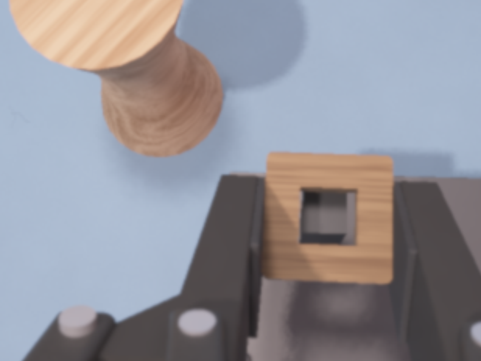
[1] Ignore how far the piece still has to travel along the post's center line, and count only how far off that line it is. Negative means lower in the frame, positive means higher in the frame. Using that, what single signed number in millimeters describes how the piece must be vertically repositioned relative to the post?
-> +3 mm
